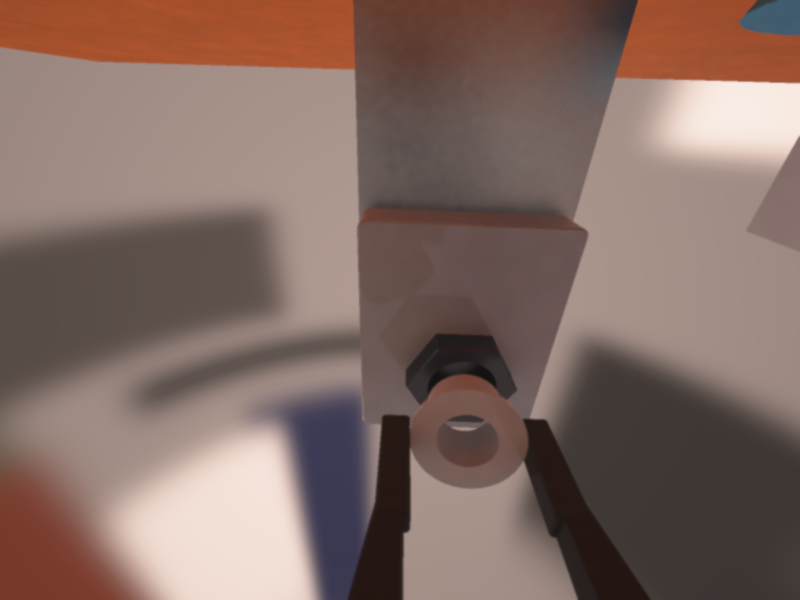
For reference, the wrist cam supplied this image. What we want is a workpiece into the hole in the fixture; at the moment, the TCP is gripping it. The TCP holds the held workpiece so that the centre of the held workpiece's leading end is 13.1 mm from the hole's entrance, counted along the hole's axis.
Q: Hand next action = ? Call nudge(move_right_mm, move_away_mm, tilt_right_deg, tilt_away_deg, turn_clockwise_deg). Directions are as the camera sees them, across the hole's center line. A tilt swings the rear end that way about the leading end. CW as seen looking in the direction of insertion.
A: nudge(0.5, 2.6, 3, 14, 0)

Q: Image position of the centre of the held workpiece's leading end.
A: (464, 407)

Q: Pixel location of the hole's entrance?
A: (461, 388)

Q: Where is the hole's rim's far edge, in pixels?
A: (466, 412)

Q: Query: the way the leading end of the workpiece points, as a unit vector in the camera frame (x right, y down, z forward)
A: [0.13, -0.28, 0.95]

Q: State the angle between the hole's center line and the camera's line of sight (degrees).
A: 45 deg

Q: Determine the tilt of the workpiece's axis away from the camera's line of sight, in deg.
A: 34 deg

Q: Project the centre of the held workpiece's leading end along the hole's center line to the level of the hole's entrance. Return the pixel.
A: (459, 384)

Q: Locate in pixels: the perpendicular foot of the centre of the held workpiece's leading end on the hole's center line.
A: (466, 412)
